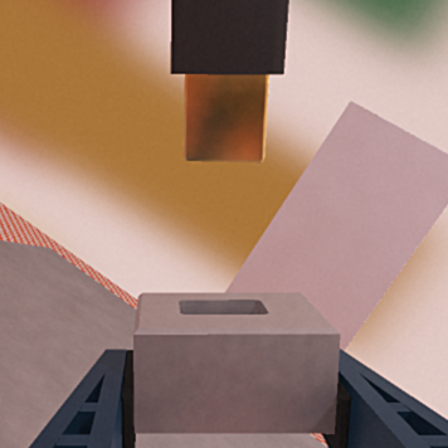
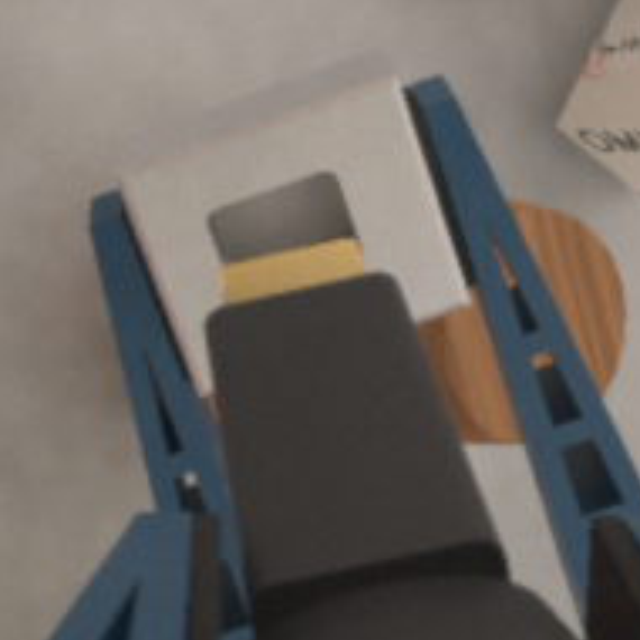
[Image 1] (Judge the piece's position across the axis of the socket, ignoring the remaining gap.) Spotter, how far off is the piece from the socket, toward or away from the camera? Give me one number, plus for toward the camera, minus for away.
-1.5 mm

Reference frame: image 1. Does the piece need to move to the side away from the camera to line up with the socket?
No

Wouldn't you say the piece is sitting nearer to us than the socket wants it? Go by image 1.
No

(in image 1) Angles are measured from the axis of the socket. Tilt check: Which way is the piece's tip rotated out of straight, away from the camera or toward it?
The tip is rotated 8° away from the camera.
